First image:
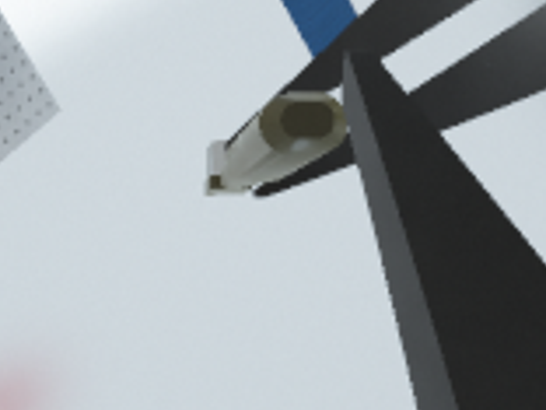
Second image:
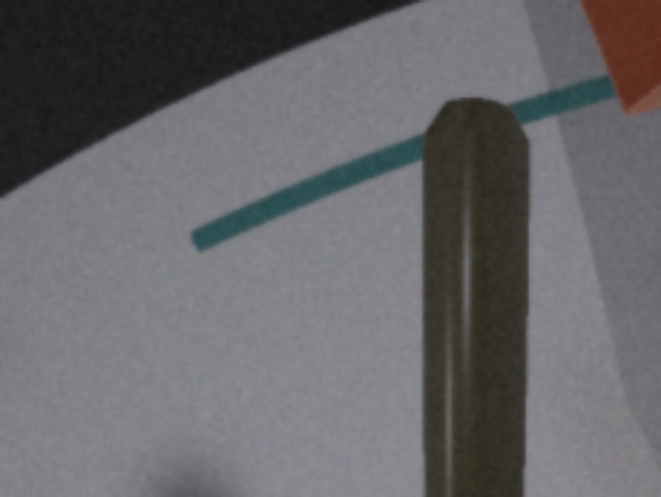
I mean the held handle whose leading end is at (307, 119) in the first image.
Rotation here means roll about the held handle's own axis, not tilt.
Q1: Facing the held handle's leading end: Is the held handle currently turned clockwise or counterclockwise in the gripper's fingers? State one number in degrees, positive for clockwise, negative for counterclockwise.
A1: +29
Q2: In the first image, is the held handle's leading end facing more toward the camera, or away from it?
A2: toward
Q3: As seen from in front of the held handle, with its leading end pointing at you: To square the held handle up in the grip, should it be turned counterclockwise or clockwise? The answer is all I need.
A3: counterclockwise
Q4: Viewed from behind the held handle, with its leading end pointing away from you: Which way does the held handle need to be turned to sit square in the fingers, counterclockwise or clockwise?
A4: clockwise
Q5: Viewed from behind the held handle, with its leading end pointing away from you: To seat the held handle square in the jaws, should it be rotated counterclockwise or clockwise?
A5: clockwise
